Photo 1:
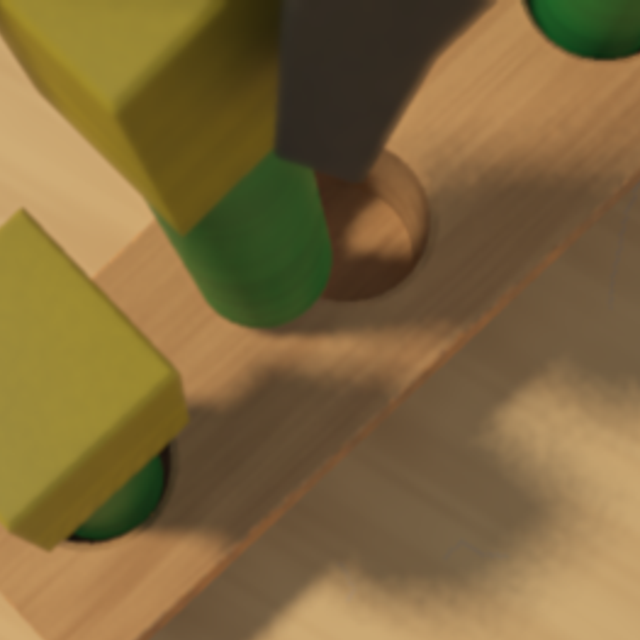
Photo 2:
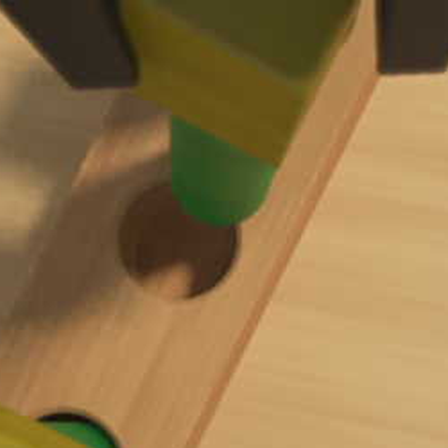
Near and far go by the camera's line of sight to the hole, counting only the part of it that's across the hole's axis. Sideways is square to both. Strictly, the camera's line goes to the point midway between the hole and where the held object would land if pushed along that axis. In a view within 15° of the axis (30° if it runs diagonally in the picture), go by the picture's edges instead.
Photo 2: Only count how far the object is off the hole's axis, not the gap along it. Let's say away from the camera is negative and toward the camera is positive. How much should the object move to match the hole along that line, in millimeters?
+4 mm
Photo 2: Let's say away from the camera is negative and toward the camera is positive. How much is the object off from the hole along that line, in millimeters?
-4 mm
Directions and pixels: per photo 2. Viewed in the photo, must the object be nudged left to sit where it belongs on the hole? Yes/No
Yes
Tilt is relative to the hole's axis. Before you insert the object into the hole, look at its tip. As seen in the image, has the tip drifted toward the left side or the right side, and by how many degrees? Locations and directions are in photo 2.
The left side, 8.9 degrees
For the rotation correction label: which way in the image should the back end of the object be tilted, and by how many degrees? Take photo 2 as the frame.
Left, 8.9°
